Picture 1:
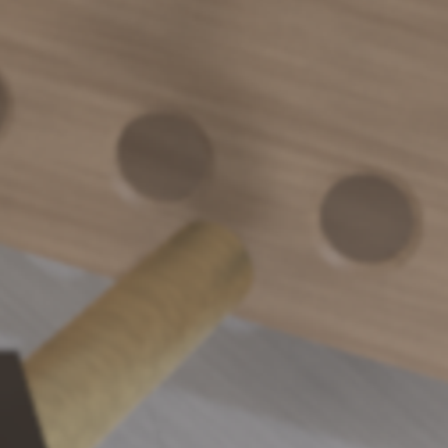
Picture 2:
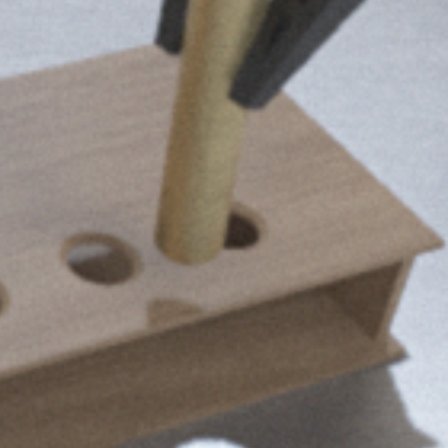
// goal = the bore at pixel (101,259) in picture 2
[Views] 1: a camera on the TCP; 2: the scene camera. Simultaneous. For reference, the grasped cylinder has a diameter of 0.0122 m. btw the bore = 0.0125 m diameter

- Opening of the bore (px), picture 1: (158, 160)
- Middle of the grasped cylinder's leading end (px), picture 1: (210, 265)
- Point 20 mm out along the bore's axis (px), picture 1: (113, 211)
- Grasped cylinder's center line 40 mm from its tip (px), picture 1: (41, 419)
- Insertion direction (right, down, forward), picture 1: [0.18, -0.36, 0.91]
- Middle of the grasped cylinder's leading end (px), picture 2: (188, 238)
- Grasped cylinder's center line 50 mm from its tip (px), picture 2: (221, 46)
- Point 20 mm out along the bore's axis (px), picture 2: (122, 172)
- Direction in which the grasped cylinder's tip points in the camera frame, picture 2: [0.04, 0.66, 0.75]
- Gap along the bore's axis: 8.3 mm
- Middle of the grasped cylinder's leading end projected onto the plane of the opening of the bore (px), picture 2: (178, 273)
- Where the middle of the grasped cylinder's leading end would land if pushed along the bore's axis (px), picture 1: (224, 242)

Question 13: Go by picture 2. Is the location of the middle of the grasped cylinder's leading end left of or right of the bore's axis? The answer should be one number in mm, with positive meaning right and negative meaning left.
+13.9

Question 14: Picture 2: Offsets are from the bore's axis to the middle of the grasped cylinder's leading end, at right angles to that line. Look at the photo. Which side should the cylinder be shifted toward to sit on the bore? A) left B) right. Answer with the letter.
A

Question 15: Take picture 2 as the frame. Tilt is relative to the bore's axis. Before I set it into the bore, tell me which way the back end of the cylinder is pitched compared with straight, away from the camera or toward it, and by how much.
Toward the camera by 13.3°

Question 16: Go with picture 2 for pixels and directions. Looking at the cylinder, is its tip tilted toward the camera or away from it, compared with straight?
away

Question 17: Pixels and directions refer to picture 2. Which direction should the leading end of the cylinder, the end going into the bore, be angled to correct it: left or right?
left
